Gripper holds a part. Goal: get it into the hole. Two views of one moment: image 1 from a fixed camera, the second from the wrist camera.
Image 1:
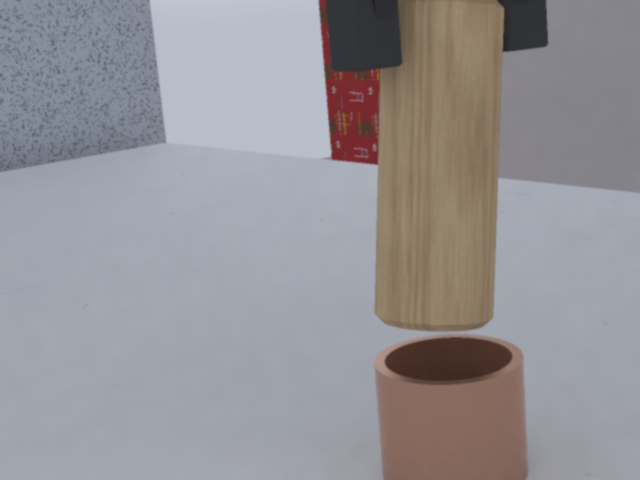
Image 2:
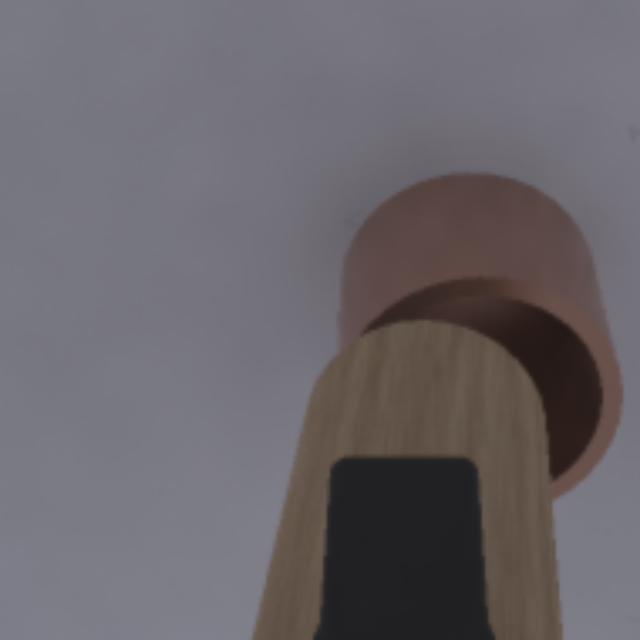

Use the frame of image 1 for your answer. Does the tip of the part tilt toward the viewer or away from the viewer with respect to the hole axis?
Toward

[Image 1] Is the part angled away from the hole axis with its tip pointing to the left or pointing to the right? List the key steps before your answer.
Tip at (433, 322)
50 mm back along its center line: (441, 55)
If it were straight, that would be at (416, 56)
The difference has a component of 24.7 px to the right
At about 5.53 px/mm, that's 24.7 / 5.53 = 4.5 mm
Its tail end leans asin(4.5 / 50) = 5° that way, so its tip points to the left
Answer: Left

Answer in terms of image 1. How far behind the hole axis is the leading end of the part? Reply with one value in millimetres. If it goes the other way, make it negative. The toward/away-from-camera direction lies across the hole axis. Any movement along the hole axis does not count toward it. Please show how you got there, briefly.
Image 1: tip at (433, 322), hole at (448, 357)
Image 2: tip at (425, 426), hole at (479, 403)
Let g be the gap along the axis, d the offset away from image 1's camera, and s the offset to the right in image 1
s ≈ -2.3 mm
In image 1 it looks 6.8 mm out along the axis: 0.94 g + 0.34 d = 6.8
In image 2 it looks -5.3 mm across the axis (right is positive): -0.75 d + 0.66 s = -5.3
Solving: g = 5.4 mm, d = 5.0 mm
Answer: 5.0
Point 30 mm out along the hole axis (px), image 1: (438, 200)
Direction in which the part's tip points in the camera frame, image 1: [-0.02, 0.99, 0.10]
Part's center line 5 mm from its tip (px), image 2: (423, 449)
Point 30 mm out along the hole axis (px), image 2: (500, 603)
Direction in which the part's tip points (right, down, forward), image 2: [0.04, -0.31, 0.95]
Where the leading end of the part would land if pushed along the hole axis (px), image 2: (423, 395)
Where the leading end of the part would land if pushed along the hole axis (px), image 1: (435, 349)

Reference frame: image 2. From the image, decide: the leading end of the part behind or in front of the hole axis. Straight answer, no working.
In front

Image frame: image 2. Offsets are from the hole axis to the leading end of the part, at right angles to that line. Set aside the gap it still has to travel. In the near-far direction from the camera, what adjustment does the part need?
Move it farther from the camera.

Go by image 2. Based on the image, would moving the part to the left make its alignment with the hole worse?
Yes

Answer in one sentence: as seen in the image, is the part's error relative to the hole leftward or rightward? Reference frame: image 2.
Its error is leftward.
